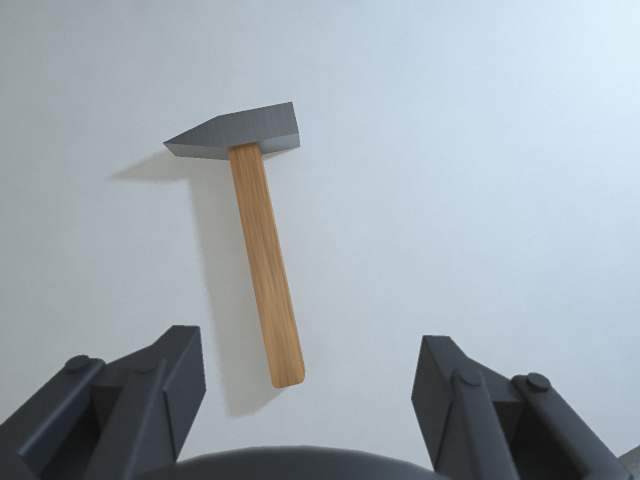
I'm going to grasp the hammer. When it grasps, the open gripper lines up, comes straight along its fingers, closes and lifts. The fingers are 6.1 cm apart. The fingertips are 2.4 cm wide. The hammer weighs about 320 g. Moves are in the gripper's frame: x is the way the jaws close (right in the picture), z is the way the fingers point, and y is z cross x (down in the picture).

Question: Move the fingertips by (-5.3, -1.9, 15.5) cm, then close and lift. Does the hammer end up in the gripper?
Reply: Yes.

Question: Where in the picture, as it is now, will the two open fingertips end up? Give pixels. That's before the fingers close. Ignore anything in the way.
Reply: (195, 176) and (285, 180)

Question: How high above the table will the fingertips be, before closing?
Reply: 1.1 cm

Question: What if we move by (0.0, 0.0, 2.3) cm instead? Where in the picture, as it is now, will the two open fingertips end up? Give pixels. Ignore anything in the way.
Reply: (224, 314) and (399, 321)

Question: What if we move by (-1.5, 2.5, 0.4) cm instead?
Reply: (165, 410) and (354, 417)
